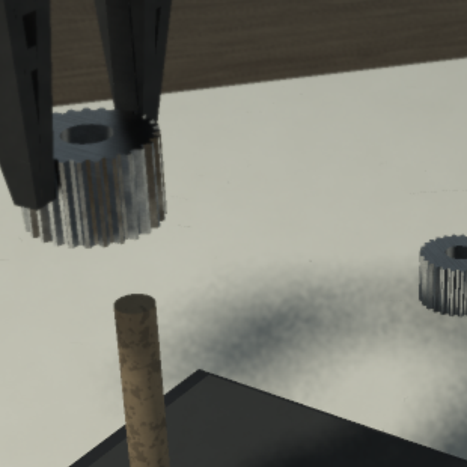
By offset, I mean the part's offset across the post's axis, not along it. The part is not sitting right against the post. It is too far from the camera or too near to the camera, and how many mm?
Too near to the camera, by 7 mm.

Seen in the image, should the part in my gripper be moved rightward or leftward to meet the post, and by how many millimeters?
Rightward, 5 mm
